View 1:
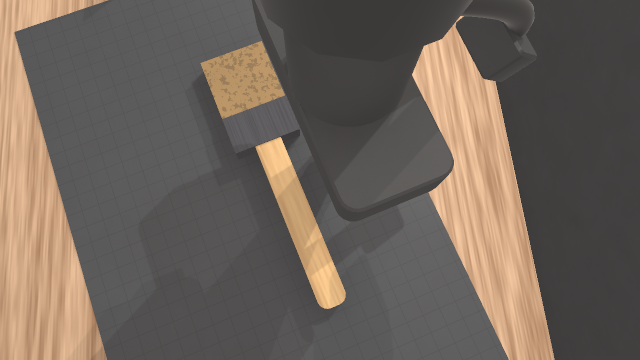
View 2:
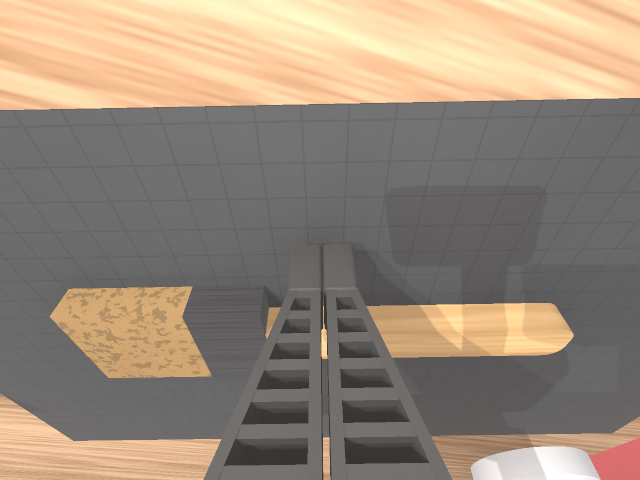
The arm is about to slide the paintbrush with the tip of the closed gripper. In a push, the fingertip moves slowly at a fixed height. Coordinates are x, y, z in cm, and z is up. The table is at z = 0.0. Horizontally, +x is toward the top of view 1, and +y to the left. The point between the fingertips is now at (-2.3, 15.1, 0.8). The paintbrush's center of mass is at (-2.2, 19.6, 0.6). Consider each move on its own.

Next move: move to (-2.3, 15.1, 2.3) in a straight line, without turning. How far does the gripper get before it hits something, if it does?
All the way

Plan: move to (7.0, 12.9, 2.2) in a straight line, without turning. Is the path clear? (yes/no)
yes

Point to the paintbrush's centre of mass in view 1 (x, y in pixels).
(270, 147)

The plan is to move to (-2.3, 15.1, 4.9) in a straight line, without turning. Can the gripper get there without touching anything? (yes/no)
yes

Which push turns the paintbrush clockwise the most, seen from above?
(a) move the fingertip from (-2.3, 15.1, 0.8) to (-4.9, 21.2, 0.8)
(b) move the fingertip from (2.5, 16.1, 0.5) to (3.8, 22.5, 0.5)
(a)

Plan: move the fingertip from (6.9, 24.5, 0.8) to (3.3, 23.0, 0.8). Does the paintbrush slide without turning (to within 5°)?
Yes
